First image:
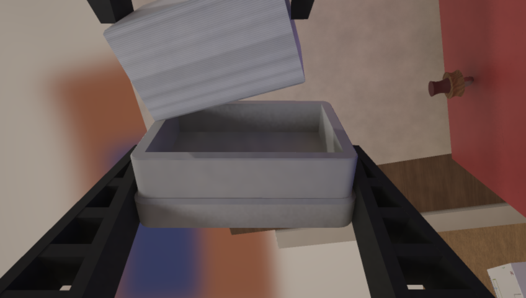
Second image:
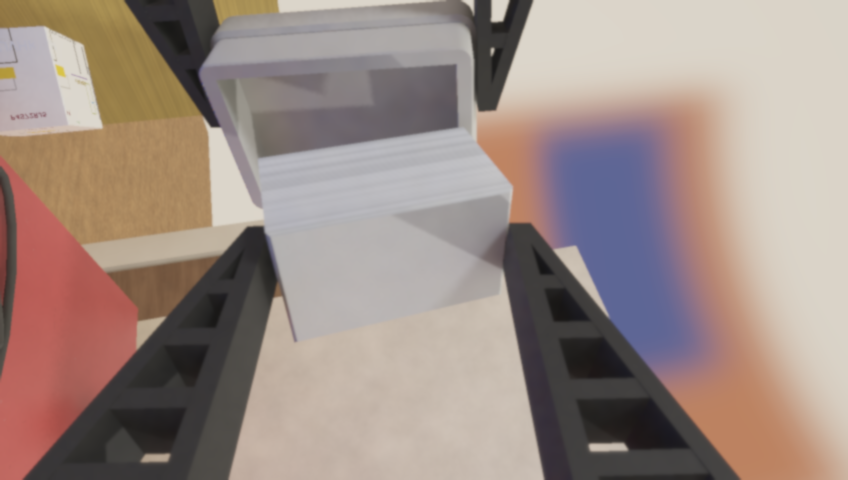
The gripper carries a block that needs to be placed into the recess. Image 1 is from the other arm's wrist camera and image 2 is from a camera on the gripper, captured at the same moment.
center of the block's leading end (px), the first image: [233, 83]
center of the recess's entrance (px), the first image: [247, 124]
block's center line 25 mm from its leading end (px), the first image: [202, 6]
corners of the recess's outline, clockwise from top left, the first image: [176, 103], [321, 103], [343, 152], [144, 152]
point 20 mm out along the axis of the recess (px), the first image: [245, 62]
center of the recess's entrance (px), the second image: [349, 140]
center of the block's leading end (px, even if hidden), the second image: [369, 194]
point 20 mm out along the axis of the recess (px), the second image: [339, 192]
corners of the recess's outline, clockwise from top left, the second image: [215, 79], [456, 64], [460, 190], [264, 200]
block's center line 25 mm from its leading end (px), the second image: [395, 257]
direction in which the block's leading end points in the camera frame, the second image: [-0.29, -0.59, 0.75]
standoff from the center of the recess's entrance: 11 mm
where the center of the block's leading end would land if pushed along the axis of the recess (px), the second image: [373, 167]
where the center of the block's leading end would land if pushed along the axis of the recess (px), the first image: [234, 113]
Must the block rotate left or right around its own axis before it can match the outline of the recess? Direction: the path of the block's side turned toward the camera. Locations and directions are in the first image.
right
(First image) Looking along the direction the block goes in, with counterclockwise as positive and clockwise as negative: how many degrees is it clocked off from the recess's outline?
-5°
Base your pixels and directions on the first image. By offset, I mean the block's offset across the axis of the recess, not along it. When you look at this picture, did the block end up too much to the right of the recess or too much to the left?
left
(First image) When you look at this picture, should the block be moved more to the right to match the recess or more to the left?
right
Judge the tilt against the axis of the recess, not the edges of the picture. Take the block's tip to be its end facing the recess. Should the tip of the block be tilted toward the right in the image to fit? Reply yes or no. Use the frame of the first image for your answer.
no
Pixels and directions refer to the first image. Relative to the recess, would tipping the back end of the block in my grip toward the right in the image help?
Yes
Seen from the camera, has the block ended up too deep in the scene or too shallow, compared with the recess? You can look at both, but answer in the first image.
Too deep
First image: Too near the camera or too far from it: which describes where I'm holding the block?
Too far from it.
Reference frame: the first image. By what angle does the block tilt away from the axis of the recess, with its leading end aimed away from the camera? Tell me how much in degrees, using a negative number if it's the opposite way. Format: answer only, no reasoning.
+5
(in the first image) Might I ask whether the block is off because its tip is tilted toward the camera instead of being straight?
No
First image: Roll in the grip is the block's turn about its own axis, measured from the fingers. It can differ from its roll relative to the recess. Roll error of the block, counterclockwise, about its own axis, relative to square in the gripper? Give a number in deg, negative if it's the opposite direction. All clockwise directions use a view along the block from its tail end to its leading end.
+1
